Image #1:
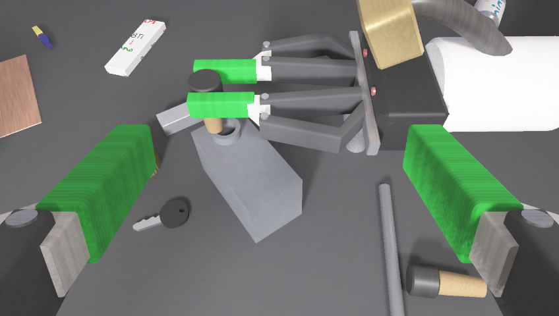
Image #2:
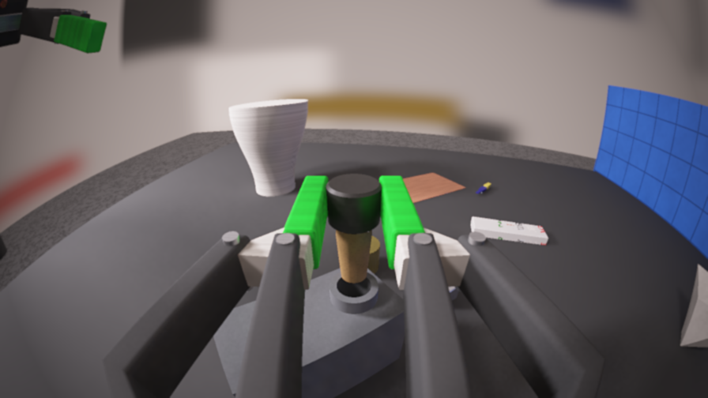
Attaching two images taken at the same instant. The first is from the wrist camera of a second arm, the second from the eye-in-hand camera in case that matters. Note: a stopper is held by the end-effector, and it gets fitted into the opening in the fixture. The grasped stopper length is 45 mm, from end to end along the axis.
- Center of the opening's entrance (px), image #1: (225, 127)
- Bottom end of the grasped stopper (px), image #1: (215, 127)
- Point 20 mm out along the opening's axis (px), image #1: (220, 107)
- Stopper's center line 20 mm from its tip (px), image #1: (210, 107)
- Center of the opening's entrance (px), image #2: (353, 285)
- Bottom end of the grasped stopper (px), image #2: (354, 274)
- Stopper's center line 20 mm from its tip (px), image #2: (354, 238)
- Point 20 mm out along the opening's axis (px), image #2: (354, 248)
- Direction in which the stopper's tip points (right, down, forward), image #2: [0.00, 0.89, 0.45]
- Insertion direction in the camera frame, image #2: [-0.01, 0.90, 0.43]
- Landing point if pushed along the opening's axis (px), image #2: (353, 274)
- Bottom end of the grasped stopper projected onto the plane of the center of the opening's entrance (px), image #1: (215, 127)

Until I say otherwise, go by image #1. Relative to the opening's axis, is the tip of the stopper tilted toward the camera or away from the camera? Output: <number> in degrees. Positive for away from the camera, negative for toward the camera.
+1

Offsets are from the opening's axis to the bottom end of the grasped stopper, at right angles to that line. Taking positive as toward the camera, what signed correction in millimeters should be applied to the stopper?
+2 mm

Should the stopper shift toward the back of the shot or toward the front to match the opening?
Toward the front

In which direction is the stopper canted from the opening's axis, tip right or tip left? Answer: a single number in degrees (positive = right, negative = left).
-1
